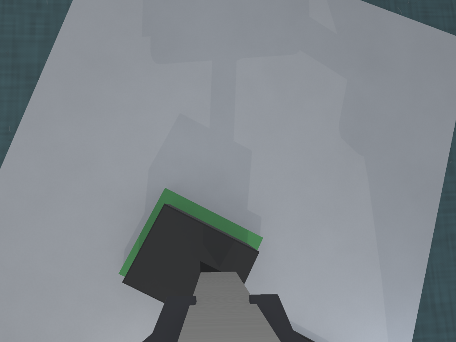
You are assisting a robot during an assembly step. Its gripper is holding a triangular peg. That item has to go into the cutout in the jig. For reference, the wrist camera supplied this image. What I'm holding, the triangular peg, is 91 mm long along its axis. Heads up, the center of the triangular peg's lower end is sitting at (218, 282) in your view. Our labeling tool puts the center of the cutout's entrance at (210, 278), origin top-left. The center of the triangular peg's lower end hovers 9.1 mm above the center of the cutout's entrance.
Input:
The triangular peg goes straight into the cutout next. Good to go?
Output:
No. Swing the triangular peg's rear end 3.4° right and 5.1° down in the image, pivoting on its leading end. Turn it 27.3° clockwise, as seen from its rear end. Move the triangular peg 2.6 mm left. Then slide it straight in.
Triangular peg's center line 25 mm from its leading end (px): (219, 294)
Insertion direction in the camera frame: [-0.11, 0.12, 0.99]
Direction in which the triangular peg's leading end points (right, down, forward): [-0.05, 0.21, 0.98]
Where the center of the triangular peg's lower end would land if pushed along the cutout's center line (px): (216, 277)
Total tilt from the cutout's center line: 6.2°
